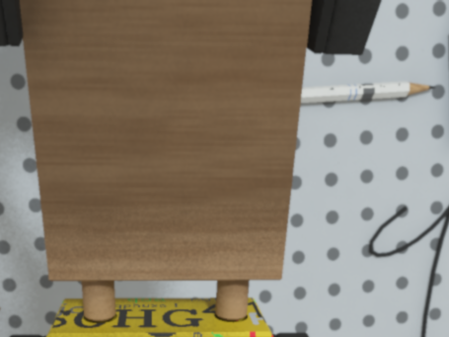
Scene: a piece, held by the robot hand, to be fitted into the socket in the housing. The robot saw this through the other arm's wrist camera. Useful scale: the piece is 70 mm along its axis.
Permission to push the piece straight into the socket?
Yes. It's lined up and straight, so guide it straight in.
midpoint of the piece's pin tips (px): [165, 315]
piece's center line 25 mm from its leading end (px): [165, 202]
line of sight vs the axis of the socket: 68 deg
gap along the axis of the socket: 0.2 mm
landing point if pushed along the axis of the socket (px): [165, 316]
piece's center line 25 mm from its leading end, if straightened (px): [165, 202]
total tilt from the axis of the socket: 0 deg
